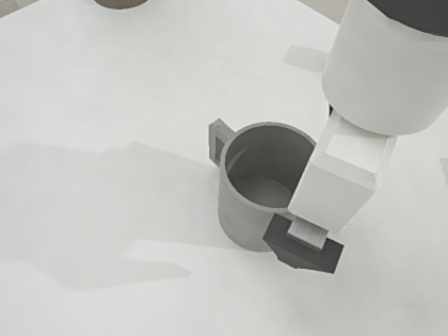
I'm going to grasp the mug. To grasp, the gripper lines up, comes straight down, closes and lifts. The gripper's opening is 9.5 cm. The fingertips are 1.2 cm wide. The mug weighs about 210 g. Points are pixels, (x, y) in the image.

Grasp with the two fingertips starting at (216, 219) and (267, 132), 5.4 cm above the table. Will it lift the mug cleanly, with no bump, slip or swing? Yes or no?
Yes
